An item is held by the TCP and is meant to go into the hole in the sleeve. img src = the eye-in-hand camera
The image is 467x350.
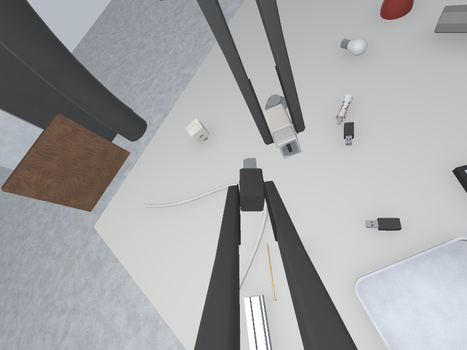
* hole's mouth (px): (289, 149)
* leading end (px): (249, 162)
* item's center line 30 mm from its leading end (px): (252, 200)
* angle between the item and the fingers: 20.1 degrees
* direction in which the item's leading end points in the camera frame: [0.01, -0.68, 0.73]
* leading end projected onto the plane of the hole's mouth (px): (248, 160)
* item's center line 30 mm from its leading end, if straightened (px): (256, 200)
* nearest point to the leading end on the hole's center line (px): (290, 151)
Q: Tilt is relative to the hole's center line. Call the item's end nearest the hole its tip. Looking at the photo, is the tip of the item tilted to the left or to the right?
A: To the right.
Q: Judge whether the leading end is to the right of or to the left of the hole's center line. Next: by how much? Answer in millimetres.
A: left, 25.7 mm
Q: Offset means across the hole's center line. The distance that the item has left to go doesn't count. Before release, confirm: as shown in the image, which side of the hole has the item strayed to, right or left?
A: Left
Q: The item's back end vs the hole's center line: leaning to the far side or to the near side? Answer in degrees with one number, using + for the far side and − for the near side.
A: -1.9
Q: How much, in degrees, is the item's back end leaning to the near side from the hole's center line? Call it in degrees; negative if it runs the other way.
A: 1.9
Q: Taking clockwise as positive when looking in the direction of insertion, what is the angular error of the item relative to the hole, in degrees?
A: 25.1°
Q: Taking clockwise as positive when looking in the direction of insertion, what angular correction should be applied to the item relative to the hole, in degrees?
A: -25.1°
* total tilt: 4.0 degrees
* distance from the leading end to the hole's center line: 25.7 mm
